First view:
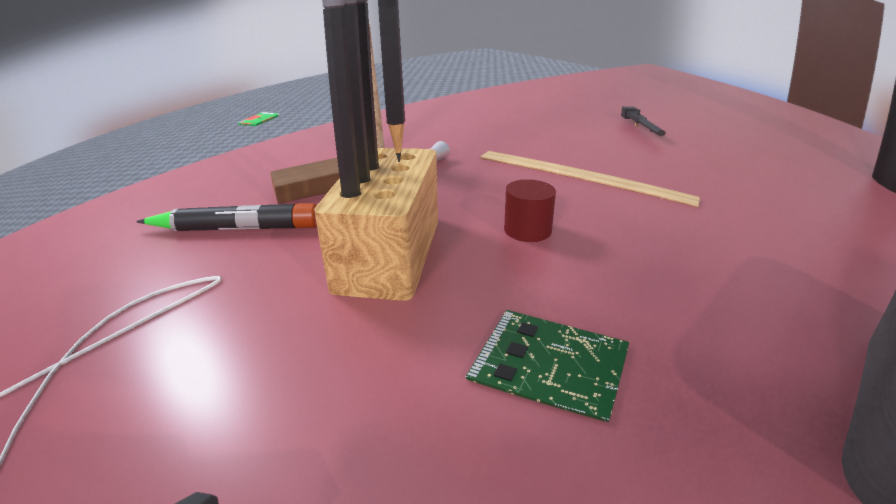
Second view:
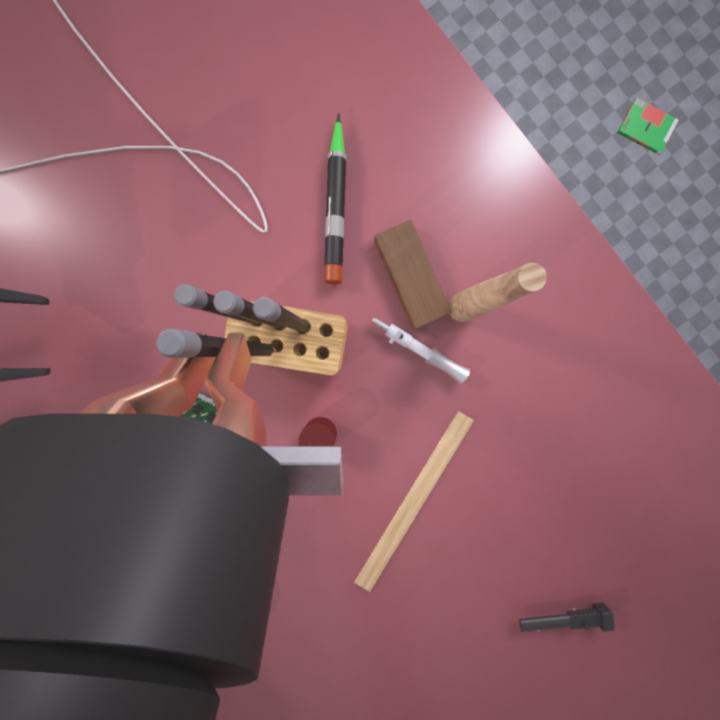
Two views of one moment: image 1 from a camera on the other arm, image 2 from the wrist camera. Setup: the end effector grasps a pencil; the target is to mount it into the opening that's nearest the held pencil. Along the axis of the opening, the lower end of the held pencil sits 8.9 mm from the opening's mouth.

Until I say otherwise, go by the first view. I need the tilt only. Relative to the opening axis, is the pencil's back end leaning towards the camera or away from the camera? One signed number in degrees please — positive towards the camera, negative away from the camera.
1.3
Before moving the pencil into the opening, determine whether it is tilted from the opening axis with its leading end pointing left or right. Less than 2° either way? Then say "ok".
ok
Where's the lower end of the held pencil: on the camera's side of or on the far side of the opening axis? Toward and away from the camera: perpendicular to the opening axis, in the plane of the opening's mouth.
far side
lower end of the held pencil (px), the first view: (399, 161)
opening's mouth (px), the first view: (393, 179)
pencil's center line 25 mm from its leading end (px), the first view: (395, 113)
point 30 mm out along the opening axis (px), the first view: (389, 122)
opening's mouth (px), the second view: (276, 345)
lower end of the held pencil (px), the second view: (276, 350)
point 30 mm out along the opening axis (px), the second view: (264, 344)
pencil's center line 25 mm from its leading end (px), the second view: (265, 349)
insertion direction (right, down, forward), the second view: [-0.01, -0.02, 1.00]
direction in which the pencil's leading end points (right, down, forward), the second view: [0.02, -0.01, 1.00]
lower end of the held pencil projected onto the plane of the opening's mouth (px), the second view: (279, 350)
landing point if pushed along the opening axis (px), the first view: (400, 178)
